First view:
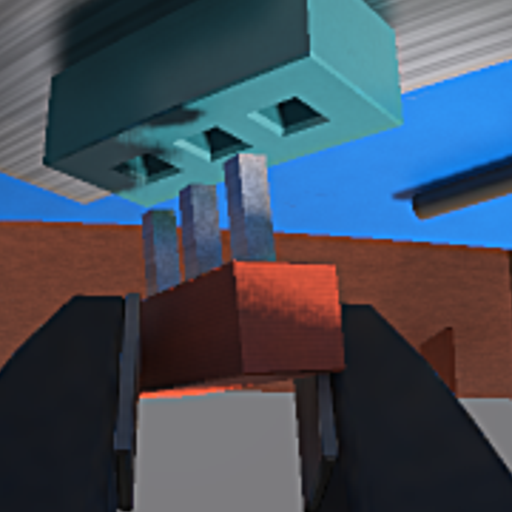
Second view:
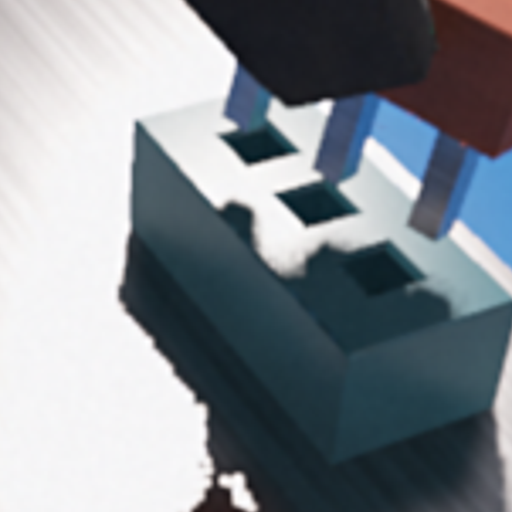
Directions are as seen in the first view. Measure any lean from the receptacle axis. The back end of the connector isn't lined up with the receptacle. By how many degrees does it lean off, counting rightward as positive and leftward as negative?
+6°

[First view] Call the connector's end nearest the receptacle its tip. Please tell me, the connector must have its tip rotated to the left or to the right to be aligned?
To the right.

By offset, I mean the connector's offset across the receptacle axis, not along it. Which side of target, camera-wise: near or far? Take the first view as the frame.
Far.

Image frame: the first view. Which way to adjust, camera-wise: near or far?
Near.

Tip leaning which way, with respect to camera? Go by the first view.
Toward the camera.

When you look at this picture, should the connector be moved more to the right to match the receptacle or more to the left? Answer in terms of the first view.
right
